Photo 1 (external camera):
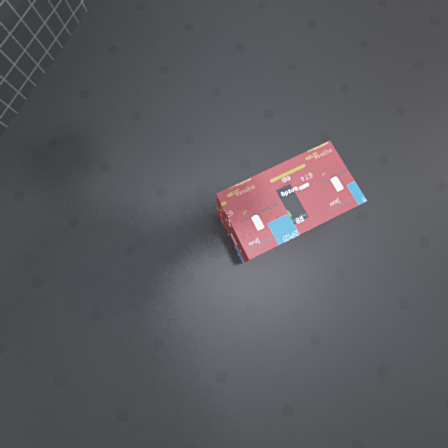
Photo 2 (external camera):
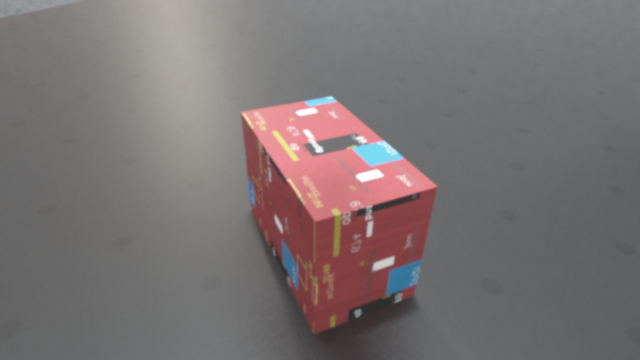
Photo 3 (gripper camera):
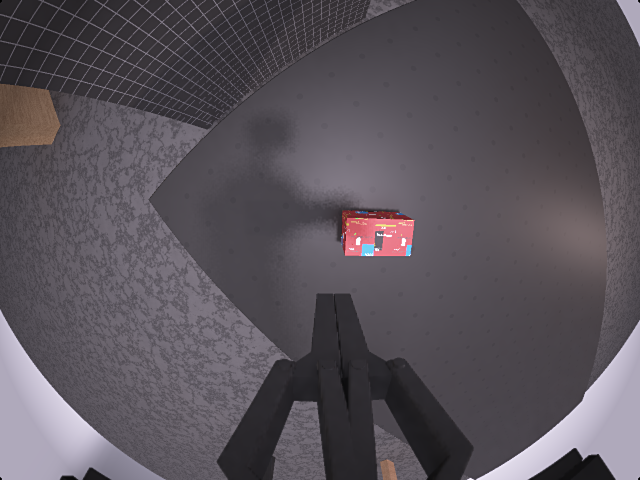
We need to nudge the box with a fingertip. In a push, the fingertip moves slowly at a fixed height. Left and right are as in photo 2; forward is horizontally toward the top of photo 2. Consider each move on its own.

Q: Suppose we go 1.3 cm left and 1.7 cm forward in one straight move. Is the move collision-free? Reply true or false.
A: true

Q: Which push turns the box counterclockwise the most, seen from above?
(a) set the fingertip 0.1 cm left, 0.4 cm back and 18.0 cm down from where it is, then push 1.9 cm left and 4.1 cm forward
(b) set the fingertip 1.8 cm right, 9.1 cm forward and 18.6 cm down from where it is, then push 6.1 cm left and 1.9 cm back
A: (b)

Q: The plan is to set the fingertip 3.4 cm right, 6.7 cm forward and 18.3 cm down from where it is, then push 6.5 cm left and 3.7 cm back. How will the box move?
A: It slides, and turns clockwise by about 35° (seen from above).
